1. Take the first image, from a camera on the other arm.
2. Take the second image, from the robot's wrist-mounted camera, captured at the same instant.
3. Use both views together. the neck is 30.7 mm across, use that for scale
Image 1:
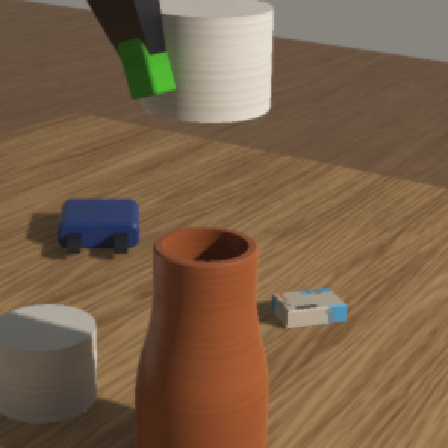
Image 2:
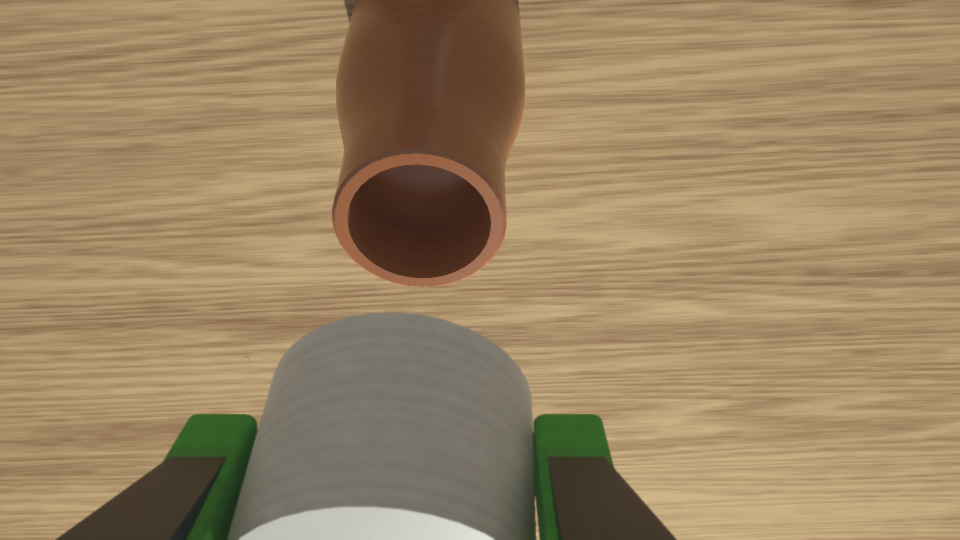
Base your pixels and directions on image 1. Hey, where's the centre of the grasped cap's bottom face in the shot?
(206, 105)

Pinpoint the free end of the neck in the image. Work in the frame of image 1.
(205, 244)

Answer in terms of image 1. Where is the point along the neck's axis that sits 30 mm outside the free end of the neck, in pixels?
(208, 145)

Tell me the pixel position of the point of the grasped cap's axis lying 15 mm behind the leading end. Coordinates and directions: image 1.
(206, 52)

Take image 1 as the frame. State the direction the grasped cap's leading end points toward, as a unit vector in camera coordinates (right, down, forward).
[-0.04, 0.93, 0.36]

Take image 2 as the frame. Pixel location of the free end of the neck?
(419, 224)

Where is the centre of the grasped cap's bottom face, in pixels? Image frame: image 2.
(402, 404)

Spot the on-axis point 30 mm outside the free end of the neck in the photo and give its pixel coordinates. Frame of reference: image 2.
(408, 349)

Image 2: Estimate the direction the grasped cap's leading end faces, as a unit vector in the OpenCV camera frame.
[0.02, -0.66, 0.75]

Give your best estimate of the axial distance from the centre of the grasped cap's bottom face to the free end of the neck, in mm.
41.3

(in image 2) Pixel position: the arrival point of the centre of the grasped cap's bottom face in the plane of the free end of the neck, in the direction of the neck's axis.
(419, 220)

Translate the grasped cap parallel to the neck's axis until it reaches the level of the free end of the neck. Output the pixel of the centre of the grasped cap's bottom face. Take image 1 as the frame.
(203, 243)

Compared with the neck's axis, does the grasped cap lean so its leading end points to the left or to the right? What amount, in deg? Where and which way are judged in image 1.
1° right

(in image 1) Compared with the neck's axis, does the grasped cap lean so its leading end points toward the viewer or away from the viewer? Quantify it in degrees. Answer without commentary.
1° away

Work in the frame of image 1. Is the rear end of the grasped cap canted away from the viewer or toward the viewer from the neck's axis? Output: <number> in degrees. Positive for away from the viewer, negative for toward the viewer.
-1

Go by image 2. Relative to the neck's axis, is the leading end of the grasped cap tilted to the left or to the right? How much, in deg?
1° right
